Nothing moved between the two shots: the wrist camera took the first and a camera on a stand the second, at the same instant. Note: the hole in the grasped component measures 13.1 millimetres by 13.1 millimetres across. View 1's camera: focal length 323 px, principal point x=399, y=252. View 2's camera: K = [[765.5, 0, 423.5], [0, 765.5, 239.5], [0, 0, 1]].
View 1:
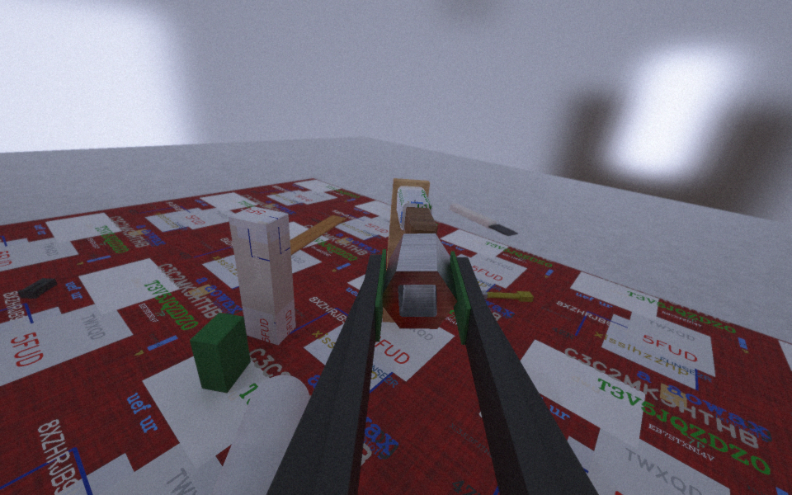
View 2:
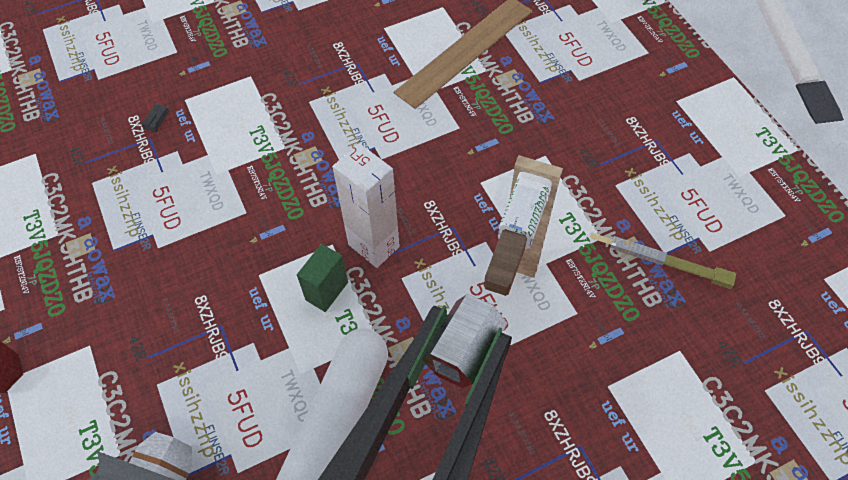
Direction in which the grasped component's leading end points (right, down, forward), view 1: [0.08, -0.42, 0.90]
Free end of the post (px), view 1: x=423, y=239
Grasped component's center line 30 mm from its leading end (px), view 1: x=418, y=294
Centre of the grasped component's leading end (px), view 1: x=420, y=258
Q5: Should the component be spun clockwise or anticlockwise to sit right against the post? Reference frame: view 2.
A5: clockwise
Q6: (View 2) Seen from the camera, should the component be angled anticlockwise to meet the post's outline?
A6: No
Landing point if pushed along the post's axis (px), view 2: x=489, y=290
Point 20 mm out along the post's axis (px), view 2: x=482, y=324
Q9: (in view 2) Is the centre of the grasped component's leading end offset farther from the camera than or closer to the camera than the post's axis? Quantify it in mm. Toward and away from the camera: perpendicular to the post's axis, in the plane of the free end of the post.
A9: Farther, 4.2 mm
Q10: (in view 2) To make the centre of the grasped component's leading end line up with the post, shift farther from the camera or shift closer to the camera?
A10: Closer
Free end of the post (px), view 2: x=495, y=288
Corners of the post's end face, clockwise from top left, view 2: x=485, y=279, x=507, y=287, x=505, y=296, x=484, y=289
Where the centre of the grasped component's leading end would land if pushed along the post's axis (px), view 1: x=416, y=246
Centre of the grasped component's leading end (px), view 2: x=481, y=311
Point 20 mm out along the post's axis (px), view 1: x=430, y=259
